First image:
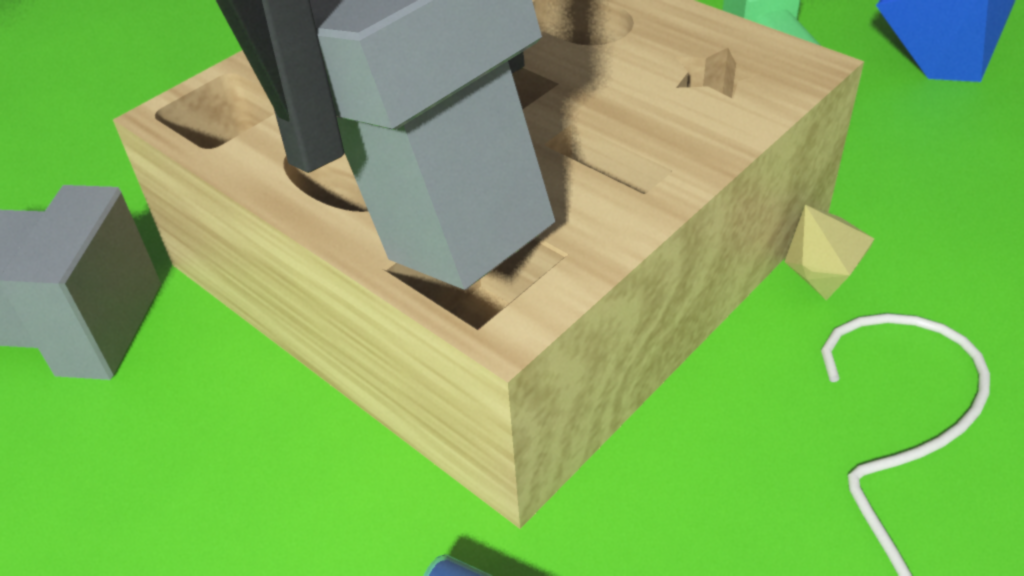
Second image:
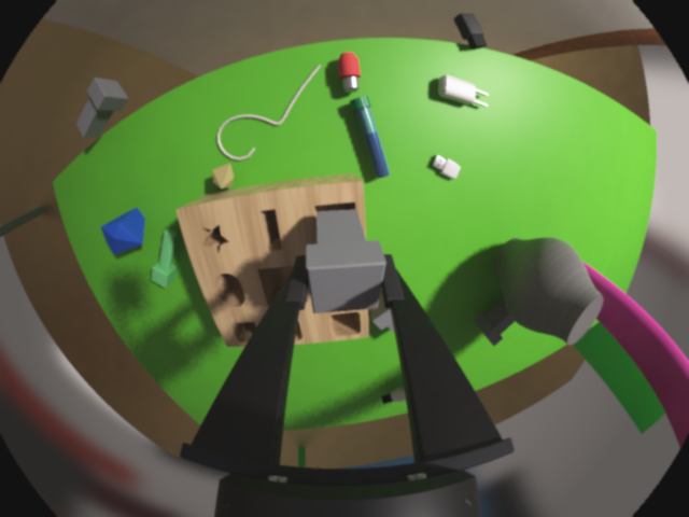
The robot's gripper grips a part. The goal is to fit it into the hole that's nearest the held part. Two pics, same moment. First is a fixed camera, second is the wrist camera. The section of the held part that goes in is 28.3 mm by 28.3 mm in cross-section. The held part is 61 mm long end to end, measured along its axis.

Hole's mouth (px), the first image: (475, 261)
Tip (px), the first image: (471, 244)
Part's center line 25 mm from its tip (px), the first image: (438, 148)
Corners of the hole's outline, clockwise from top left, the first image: (385, 268), (472, 203), (564, 254), (477, 327)
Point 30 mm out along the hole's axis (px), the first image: (464, 159)
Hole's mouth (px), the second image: (336, 223)
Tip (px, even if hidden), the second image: (336, 226)
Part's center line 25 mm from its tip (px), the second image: (340, 248)
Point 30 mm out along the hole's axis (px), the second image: (338, 237)
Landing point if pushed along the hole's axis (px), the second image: (336, 223)
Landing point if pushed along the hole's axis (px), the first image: (473, 261)

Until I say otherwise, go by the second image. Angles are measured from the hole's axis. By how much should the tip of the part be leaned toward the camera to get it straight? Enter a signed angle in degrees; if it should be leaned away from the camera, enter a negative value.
-17°

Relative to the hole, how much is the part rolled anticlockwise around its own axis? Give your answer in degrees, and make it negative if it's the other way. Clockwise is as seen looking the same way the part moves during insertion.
-3

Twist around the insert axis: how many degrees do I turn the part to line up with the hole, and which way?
3°, counterclockwise

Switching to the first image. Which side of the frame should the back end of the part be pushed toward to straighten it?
Right

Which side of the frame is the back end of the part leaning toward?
Left
